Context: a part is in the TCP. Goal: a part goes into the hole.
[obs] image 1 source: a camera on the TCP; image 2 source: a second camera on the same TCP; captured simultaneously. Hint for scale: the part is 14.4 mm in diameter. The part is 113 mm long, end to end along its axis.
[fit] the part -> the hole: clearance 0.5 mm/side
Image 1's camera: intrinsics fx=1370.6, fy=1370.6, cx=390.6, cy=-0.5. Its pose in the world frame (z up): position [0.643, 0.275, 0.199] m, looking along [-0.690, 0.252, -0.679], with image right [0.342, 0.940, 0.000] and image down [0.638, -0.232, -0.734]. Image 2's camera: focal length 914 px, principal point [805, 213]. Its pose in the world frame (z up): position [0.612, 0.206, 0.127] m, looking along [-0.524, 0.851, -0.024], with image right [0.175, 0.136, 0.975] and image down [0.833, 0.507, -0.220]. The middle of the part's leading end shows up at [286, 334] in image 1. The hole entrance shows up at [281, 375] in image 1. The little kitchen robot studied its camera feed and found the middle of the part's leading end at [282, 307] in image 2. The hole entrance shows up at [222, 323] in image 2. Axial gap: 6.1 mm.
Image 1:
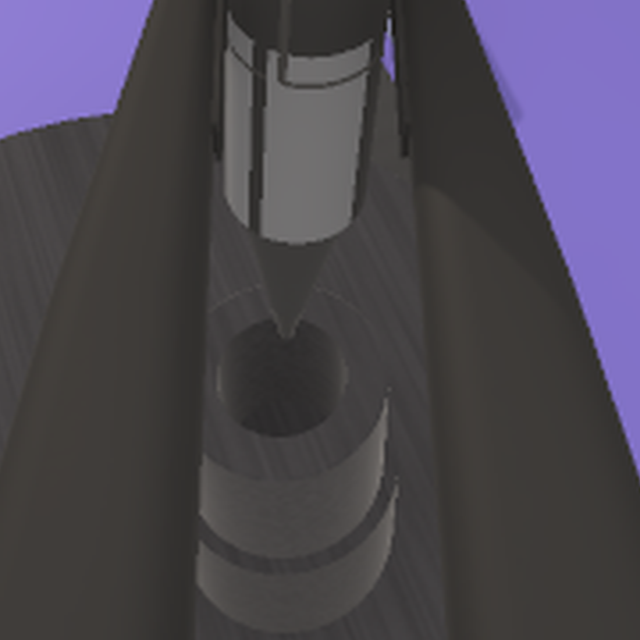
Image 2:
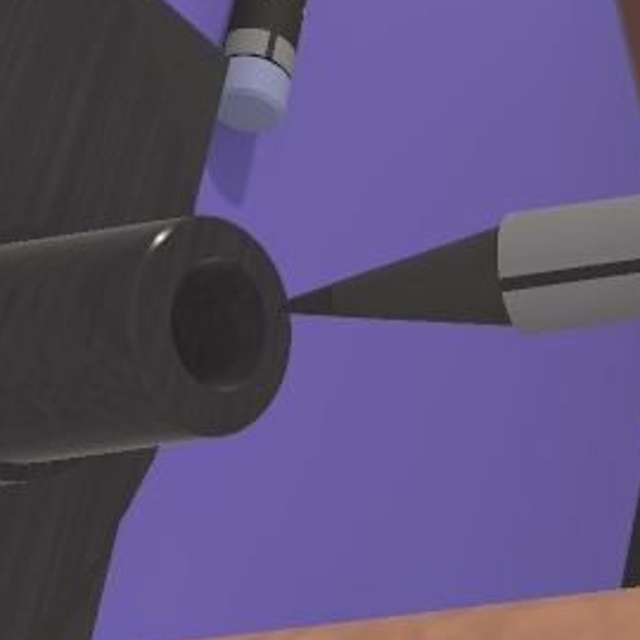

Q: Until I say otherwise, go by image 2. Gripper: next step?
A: Swing the part's rear end 5° toward the viewer, pivoting on its leading end. Move the part 0.9 mm toward the bottom of the picture and 1.9 mm toward the viewer. Then slide it straight in.
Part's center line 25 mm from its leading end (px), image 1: [294, 201]
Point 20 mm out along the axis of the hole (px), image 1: [277, 287]
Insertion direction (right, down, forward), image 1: [-0.04, 0.68, 0.74]
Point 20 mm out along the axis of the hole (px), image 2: [389, 299]
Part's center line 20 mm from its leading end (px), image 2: [453, 283]
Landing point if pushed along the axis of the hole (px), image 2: [233, 314]
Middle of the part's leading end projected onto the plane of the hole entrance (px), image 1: [287, 359]

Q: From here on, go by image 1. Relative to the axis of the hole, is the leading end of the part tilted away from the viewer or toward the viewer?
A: Toward

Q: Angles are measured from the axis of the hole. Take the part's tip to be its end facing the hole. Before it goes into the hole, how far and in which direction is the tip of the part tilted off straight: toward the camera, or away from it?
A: 3° toward the camera
